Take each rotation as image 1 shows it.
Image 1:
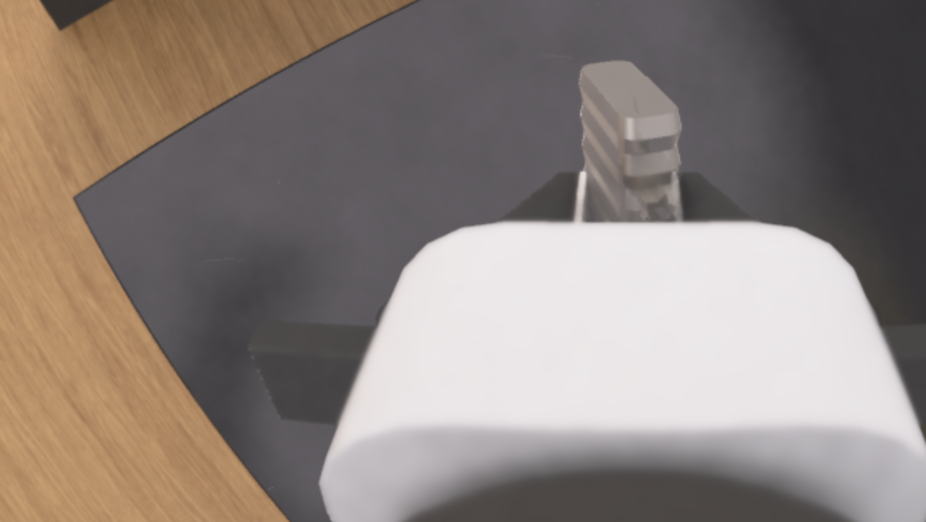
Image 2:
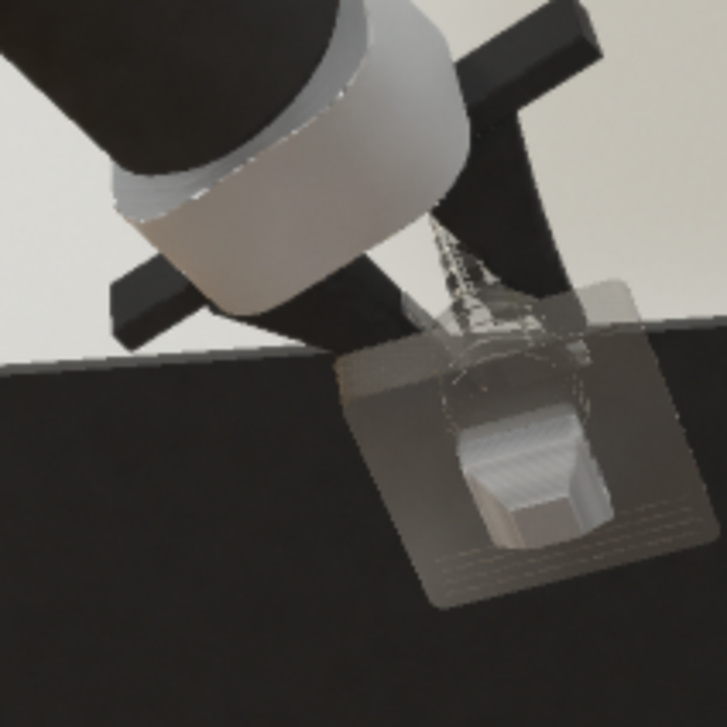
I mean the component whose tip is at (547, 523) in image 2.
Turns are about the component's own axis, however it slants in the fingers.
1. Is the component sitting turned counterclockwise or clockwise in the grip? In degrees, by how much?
counterclockwise, 19°
